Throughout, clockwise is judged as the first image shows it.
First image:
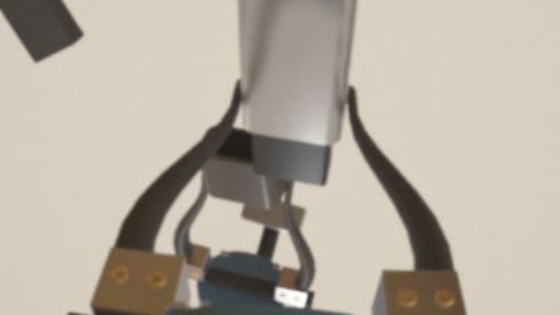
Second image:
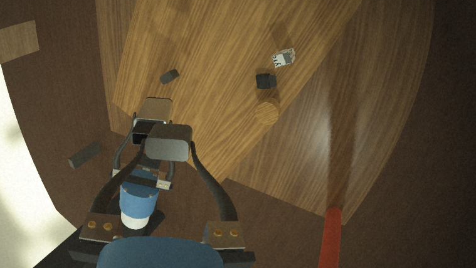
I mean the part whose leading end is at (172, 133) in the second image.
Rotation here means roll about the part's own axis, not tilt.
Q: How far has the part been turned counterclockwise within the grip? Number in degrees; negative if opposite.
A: -5.2
